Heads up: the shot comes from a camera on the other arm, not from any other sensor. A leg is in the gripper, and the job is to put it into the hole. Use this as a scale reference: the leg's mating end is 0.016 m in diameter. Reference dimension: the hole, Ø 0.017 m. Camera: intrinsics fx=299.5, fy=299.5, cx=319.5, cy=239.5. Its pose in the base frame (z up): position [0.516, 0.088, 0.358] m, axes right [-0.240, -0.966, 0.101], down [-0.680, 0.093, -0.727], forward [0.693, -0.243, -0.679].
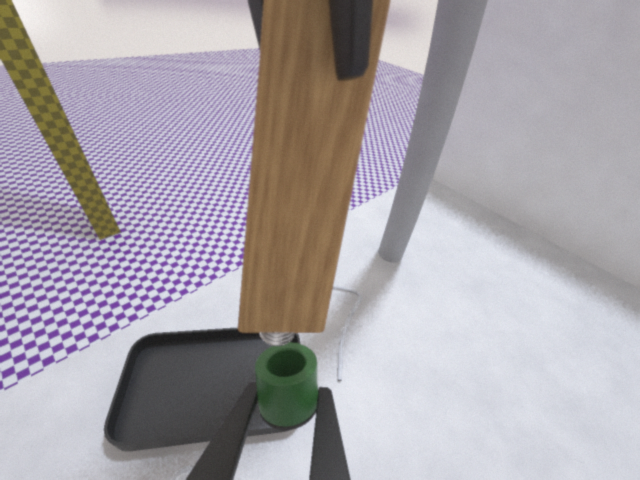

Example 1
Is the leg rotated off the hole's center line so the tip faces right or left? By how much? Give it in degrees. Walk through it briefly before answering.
Tip at [277, 331]
50 mm back along its center line: [289, 239]
If it were straight, that would be at [269, 221]
The difference has a component of 18.1 px right
At about 2.75 px/mm, that's 18.1 / 2.75 = 6.6 mm
Its rear end leans asin(6.6 / 50) = 8° that way, so its tip points left
=> 8° left
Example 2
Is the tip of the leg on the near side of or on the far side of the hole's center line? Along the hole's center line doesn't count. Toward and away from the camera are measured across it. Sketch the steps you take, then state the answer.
Tip at [277, 331], hole at [286, 361]
Gap along the axis ≈ 11.8 mm
Pushed straight in, it lands at [278, 353]
Its miss has a component of 8.5 px to the far side
Scale that way ≈ 1.51 px/mm
Offset = 8.5 / 1.51 = 5.6 mm
=> far side
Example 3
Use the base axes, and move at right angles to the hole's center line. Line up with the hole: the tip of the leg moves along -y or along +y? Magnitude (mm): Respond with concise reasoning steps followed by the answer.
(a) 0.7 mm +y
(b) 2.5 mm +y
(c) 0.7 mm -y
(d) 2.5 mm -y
Move right ≈ 3.1 mm, along [-0.09, -0.99, 0.04]
Move to the far side ≈ -5.6 mm, along [0.89, -0.10, -0.44]
y: 3.1 × -0.99 + -5.6 × -0.1 = -2.5 mm
=> d
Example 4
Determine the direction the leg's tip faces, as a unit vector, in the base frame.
[-0.12, 0.10, -0.99]
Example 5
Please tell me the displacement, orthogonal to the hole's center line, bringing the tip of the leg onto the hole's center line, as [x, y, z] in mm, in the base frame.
[-5.3, -2.5, 2.6]
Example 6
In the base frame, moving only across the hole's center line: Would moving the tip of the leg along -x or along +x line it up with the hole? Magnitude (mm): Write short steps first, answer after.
Move right ≈ 3.1 mm, along [-0.09, -0.99, 0.04]
Move to the far side ≈ -5.6 mm, along [0.89, -0.10, -0.44]
x: 3.1 × -0.09 + -5.6 × 0.89 = -5.3 mm
=> 5.3 mm -x
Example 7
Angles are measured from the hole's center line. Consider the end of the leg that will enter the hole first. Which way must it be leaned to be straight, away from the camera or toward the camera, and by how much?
Toward the camera, 19°
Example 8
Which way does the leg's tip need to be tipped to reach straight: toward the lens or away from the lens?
Toward the lens, by 19°.
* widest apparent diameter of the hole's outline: 39 px
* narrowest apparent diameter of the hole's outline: 26 px
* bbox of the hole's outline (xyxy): [266, 348, 305, 375]
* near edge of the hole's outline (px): [287, 375]
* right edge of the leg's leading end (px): [293, 331]
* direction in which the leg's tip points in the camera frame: [-0.17, 0.81, 0.57]
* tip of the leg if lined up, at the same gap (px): [284, 338]
